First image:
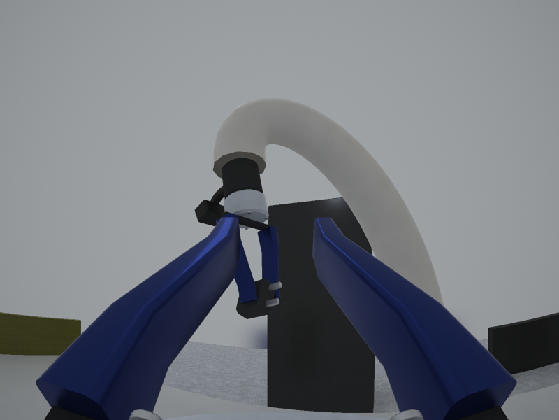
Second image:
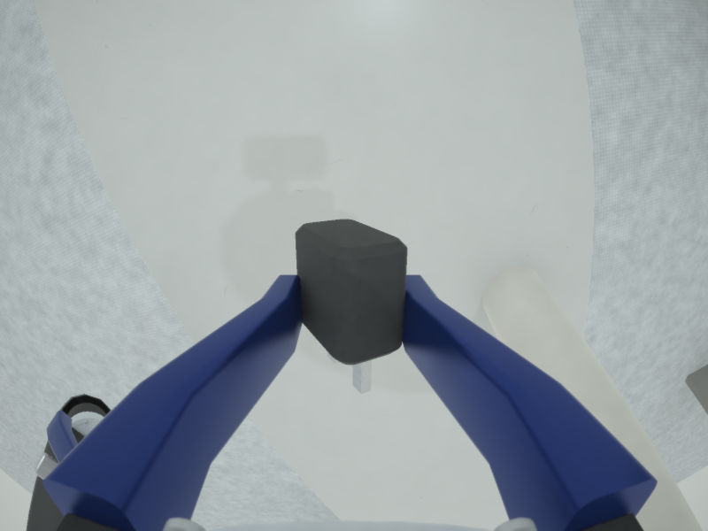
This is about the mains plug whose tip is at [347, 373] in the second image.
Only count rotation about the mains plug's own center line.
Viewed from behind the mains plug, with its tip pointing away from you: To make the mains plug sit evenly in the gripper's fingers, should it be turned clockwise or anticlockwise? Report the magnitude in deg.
Clockwise, 28 degrees
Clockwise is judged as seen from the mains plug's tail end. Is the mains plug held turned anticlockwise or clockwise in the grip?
Anticlockwise
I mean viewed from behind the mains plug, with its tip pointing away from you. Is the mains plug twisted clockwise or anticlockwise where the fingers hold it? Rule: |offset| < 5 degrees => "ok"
Anticlockwise
